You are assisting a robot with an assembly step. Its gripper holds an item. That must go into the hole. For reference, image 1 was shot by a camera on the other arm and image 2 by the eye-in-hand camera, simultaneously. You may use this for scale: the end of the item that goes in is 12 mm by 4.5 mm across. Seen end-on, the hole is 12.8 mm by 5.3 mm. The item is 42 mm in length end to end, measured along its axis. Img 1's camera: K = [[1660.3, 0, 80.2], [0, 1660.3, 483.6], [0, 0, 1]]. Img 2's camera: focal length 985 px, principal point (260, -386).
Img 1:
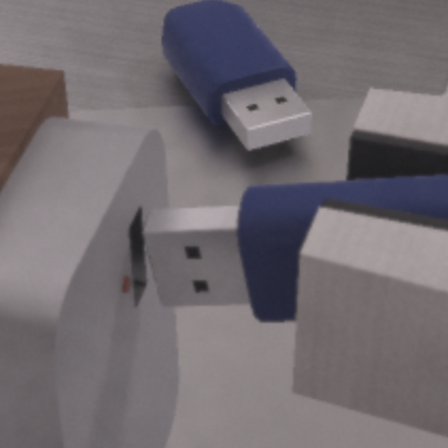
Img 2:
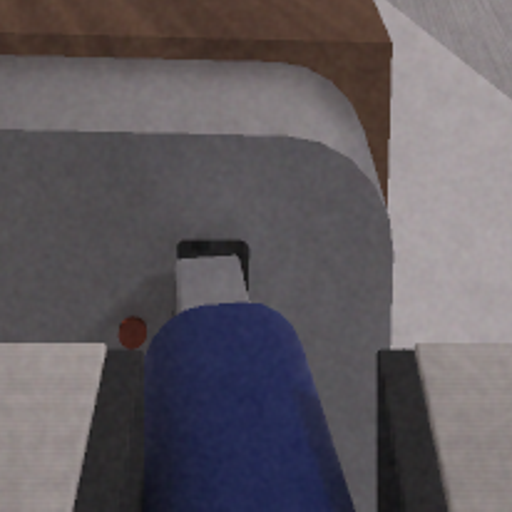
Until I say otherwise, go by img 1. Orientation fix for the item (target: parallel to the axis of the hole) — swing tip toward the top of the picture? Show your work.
Tip at (155, 259)
10 mm back along its center line: (234, 256)
If it were straight, that would be at (234, 270)
The difference has a component of 13.9 px toward the top of the picture
At about 8.37 px/mm, that's 13.9 / 8.37 = 1.7 mm
Its rear end leans asin(1.7 / 10) = 10° that way, so its tip points toward the bottom of the picture
Final answer: Yes
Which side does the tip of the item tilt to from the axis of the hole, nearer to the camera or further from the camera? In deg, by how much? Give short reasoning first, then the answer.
If it were straight, the item would be seen about 75° from end-on
It's seen about 74° from end-on
Its rear end leans 75 - 74 = 1° nearer to the camera, so its tip points further from the camera
Final answer: Further, 1°
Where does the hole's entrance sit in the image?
(138, 257)
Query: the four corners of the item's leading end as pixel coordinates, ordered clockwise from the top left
(148, 208), (168, 284), (161, 308), (141, 232)
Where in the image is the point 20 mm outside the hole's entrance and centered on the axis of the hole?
(297, 279)
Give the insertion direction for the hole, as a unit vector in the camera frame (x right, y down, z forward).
[-0.94, -0.17, 0.28]
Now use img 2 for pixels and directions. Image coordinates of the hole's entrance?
(209, 331)
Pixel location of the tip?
(207, 351)
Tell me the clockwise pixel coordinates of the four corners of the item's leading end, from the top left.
(174, 257), (238, 253), (240, 447), (174, 453)
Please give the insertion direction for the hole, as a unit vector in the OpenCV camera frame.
[-0.03, 0.05, 1.00]
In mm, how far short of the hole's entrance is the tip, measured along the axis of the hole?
2.2 mm
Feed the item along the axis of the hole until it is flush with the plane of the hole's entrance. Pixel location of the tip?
(207, 329)
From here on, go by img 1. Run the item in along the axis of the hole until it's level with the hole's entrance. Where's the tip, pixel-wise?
(137, 256)
